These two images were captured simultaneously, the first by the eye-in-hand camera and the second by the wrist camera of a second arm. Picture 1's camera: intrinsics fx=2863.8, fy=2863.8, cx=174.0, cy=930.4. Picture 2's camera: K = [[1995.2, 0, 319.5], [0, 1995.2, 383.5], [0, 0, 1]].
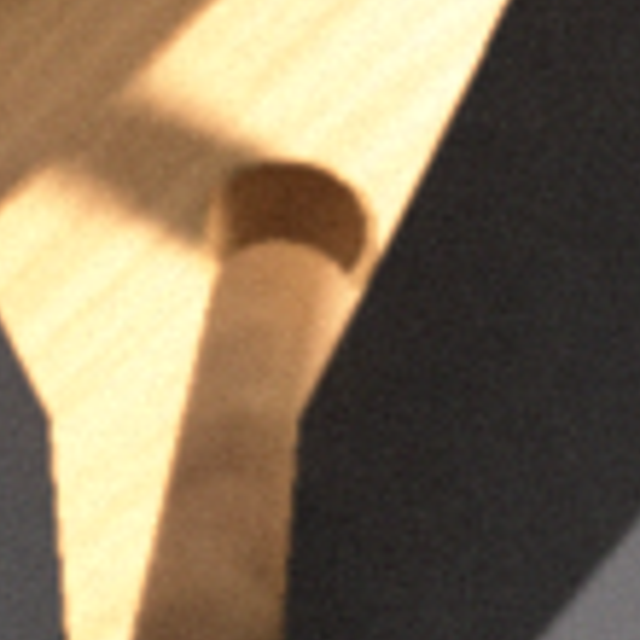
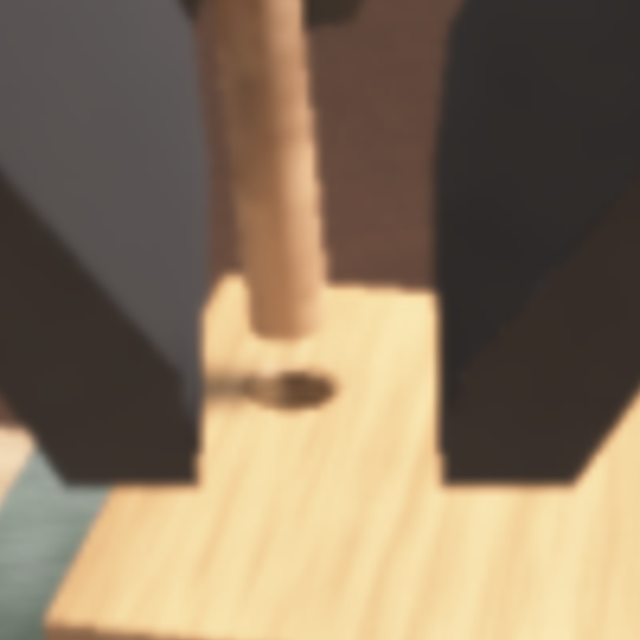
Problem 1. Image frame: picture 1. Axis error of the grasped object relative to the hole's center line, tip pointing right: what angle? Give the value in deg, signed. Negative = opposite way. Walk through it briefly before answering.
Tip at [281, 307]
20 mm back along its center line: [238, 525]
If it were straight, that would be at [275, 527]
The difference has a component of 36.5 px left
At about 20.07 px/mm, that's 36.5 / 20.07 = 1.8 mm
Its back end leans asin(1.8 / 20) = 5° that way, so its tip points right
Final answer: 5
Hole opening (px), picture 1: [286, 238]
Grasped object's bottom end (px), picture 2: [288, 322]
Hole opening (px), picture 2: [291, 387]
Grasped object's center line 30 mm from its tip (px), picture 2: [261, 51]
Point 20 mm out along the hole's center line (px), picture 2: [289, 212]
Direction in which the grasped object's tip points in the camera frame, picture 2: [0.08, 0.84, 0.53]
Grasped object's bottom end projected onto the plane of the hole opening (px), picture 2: [288, 386]
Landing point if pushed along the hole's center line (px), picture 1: [283, 234]
